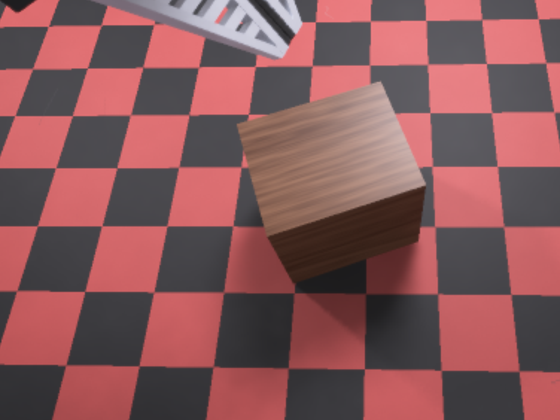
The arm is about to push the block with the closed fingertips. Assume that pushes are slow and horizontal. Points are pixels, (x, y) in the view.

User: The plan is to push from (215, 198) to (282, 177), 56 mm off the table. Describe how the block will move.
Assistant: It slides along with almost no turn.
